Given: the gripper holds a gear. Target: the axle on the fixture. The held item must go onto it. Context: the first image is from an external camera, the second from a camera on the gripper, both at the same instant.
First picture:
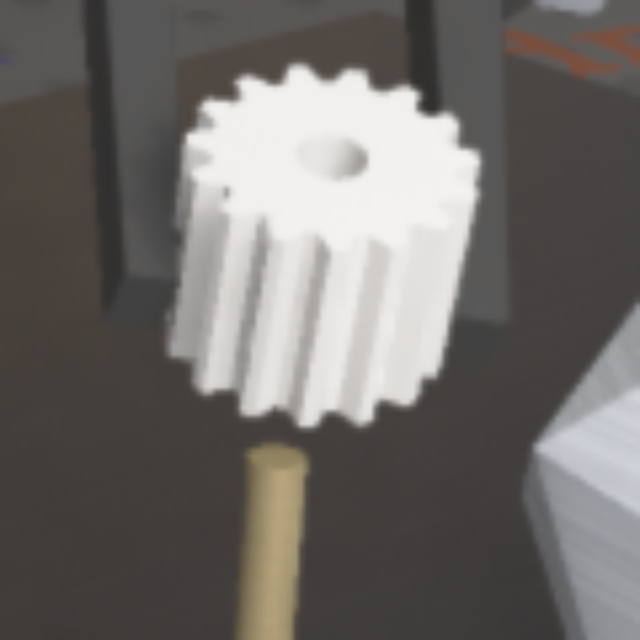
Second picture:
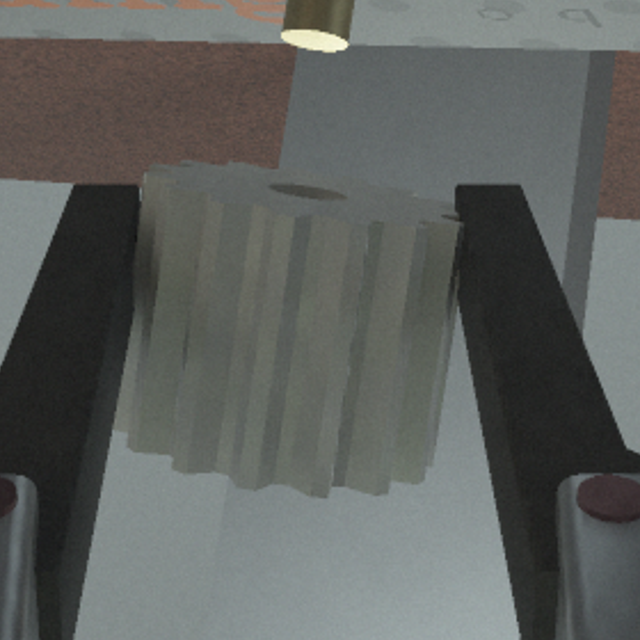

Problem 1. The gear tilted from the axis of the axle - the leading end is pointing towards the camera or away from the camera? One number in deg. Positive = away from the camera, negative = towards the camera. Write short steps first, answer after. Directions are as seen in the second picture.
If it were straight, the gear would be seen about 79° from end-on
It's seen about 98° from end-on
Its rear end leans 98 - 79 = 19° away from the camera, so its leading end points towards the camera
=> -19
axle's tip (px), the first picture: x=277, y=457
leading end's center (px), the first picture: x=301, y=332
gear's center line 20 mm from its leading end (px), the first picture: x=327, y=185
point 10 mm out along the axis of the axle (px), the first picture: x=283, y=371
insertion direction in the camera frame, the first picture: [-0.01, 0.90, 0.45]
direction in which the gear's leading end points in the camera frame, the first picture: [-0.04, 0.69, 0.72]
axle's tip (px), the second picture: x=314, y=40
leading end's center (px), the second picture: x=308, y=192
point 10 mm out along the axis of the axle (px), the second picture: x=298, y=143
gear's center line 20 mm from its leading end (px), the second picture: x=277, y=401
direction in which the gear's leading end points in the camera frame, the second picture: [0.14, -0.98, -0.12]
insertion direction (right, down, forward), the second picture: [0.15, -0.96, 0.22]
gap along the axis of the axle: 14.4 mm
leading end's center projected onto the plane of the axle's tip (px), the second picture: x=331, y=42
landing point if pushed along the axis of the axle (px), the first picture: x=291, y=456
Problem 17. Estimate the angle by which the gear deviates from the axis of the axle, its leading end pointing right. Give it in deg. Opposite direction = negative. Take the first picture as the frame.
-5
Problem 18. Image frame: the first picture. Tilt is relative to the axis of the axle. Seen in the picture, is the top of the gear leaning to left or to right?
right
